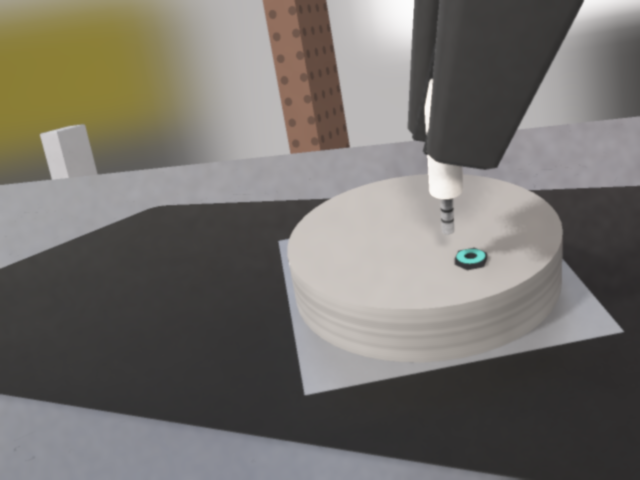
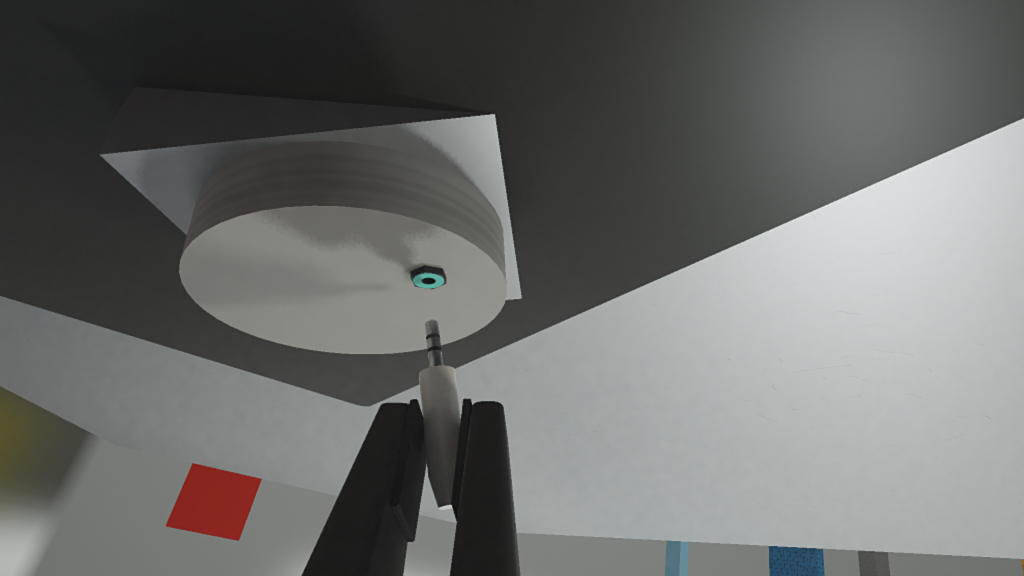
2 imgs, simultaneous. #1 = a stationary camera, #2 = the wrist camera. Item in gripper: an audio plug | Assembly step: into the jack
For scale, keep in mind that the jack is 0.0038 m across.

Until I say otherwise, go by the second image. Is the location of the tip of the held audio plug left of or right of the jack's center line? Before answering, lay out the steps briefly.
Tip at [431, 321], jack at [428, 280]
Gap along the axis ≈ 8.8 mm
Pushed straight in, it lands at [431, 291]
Its miss has a component of 3.5 px right
Scale that way ≈ 3.85 px/mm
Offset = 3.5 / 3.85 = 0.9 mm
Answer: right

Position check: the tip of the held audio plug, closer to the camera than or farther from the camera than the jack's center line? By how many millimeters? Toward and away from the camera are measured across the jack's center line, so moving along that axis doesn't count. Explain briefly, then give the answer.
The second image: tip at [431, 321], jack at [428, 280]
The first image: tip at [448, 232], jack at [470, 255]
Let g be the gap along the axis, d the offset away from the second image's camera, and s the offset to the right in the second image
s ≈ 0.9 mm
In the second image it looks 10.5 mm out along the axis: 0.88 g + 0.48 d = 10.5
In the first image it looks -5.8 mm across the axis (right is positive): -1.0 d + 0.06 s = -5.8
Solving: g = 8.7 mm, d = 5.9 mm
Answer: 5.9 mm farther

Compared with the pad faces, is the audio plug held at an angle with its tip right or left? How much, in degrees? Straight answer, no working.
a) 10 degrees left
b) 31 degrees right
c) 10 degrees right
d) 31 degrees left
a

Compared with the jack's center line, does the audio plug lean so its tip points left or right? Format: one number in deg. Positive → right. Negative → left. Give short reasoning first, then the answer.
Tip at [431, 321]
30 mm back along its center line: [443, 436]
If it were straight, that would be at [429, 438]
The difference has a component of 14.2 px right
At about 4.31 px/mm, that's 14.2 / 4.31 = 3.3 mm
Its rear end leans asin(3.3 / 30) = 6° that way, so its tip points left
Answer: -6

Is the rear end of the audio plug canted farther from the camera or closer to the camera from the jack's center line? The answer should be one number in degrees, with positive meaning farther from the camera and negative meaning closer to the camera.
-1
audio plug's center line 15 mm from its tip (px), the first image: [446, 186]
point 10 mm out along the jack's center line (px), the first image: [469, 225]
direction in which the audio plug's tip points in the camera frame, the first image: [0.13, 0.81, 0.57]
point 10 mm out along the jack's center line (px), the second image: [427, 316]
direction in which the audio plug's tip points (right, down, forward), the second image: [-0.16, -0.87, 0.47]
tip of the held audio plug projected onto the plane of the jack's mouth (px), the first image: [450, 259]

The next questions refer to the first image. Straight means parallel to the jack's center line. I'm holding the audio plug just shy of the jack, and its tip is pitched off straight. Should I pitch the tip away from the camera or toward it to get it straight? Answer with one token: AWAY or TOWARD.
TOWARD

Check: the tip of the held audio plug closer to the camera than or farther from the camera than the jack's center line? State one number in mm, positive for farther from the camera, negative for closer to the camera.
-1.2

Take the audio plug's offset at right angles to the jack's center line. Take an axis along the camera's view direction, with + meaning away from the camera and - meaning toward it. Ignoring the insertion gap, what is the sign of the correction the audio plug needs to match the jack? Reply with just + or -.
+
